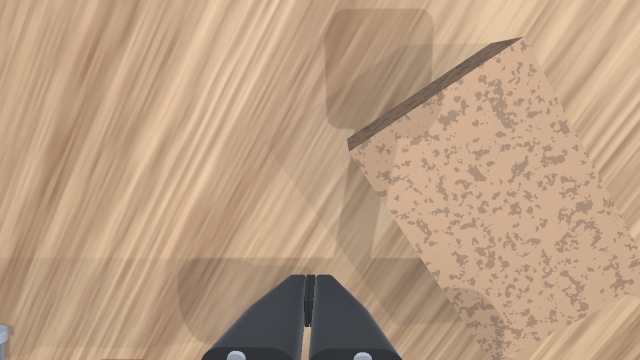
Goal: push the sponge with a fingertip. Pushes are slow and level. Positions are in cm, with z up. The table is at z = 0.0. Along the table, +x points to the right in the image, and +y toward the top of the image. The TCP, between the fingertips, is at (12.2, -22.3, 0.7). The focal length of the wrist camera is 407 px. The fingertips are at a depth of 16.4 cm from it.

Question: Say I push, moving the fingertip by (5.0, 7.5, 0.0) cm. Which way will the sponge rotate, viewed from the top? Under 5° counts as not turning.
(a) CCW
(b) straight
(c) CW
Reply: c

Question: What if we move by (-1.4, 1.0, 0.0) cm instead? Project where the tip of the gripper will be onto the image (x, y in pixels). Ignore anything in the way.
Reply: (276, 263)

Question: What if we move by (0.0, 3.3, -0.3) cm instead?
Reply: (311, 205)

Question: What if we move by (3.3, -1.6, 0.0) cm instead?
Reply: (391, 323)

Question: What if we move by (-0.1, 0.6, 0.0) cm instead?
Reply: (308, 271)

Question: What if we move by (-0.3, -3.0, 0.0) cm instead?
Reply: (304, 350)

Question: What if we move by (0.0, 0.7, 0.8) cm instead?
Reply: (310, 281)
